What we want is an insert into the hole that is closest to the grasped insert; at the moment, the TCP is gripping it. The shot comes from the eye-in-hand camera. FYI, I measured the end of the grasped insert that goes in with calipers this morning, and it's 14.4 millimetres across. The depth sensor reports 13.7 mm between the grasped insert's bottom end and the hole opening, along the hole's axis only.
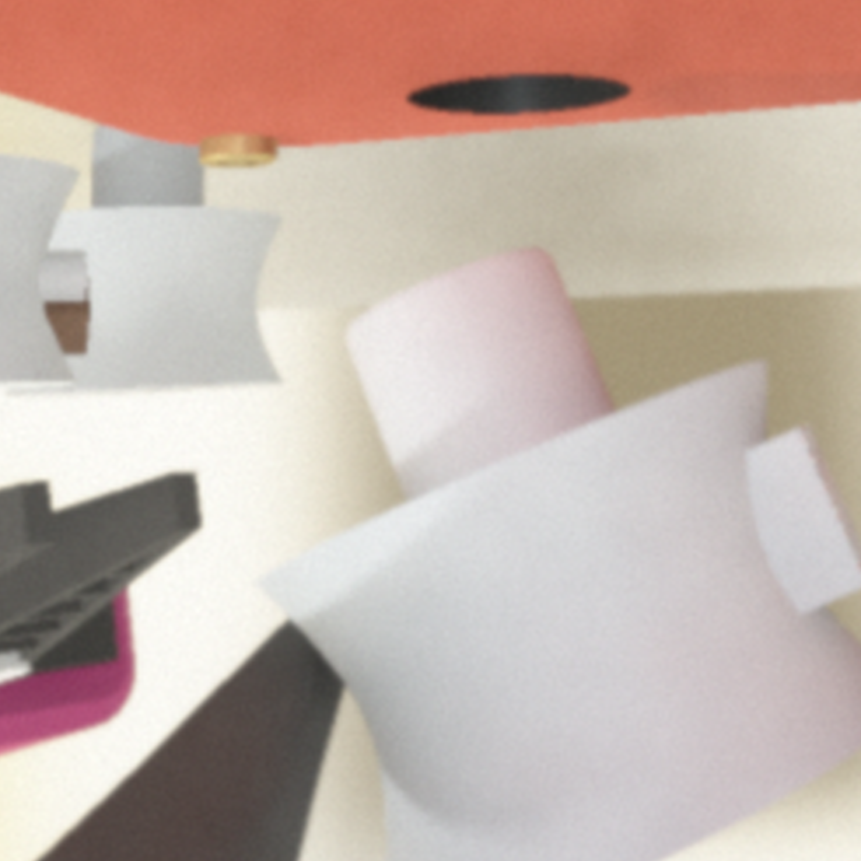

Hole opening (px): (519,95)
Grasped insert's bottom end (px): (447,290)
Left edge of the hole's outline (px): (406,99)
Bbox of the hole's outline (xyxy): [406, 73, 632, 115]
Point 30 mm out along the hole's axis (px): (535,536)
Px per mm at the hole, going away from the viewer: 2.6
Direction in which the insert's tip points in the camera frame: [-0.39, -0.89, 0.23]
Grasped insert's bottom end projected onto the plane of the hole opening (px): (441,86)
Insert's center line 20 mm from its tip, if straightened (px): (455,607)

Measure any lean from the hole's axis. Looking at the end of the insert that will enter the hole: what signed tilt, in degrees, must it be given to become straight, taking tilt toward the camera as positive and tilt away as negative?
5°

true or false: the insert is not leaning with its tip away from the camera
false

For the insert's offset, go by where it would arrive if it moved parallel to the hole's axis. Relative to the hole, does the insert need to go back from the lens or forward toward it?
Back from the lens, 4.4 mm.

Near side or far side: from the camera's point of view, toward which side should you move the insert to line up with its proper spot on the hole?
Far side
